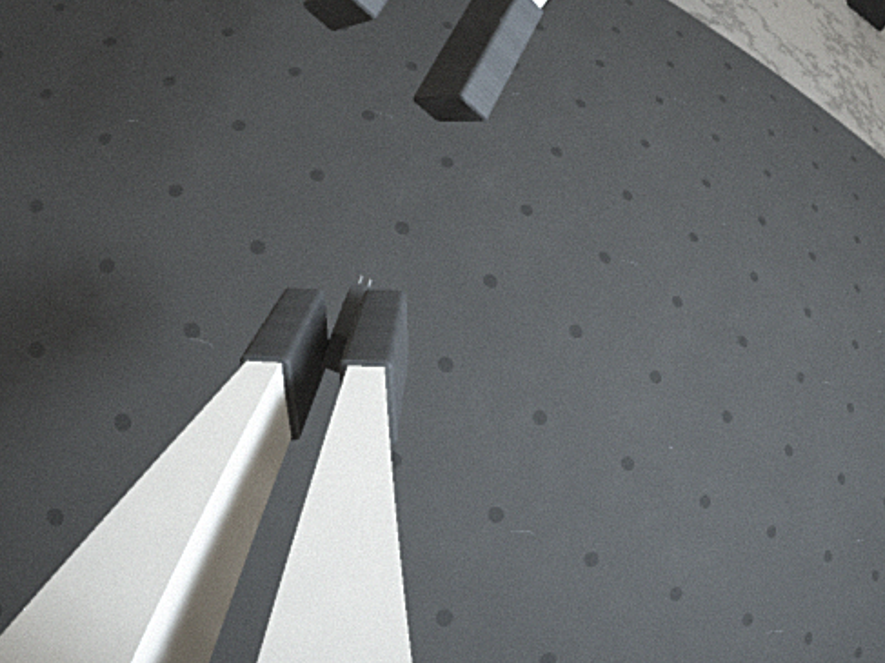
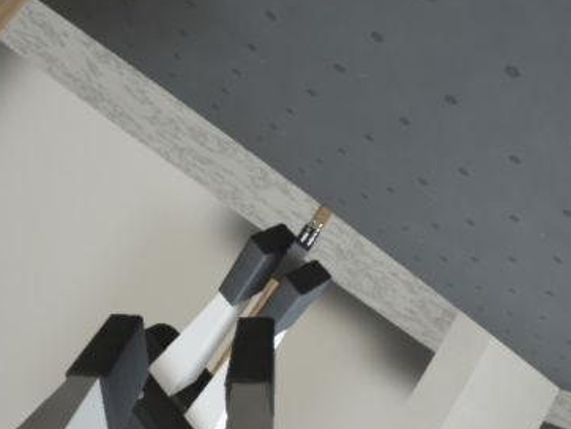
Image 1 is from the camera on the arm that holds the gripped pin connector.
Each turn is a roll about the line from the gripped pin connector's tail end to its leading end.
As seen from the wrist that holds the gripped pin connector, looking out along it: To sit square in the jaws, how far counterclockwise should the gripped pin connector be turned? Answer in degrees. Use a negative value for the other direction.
+21.9
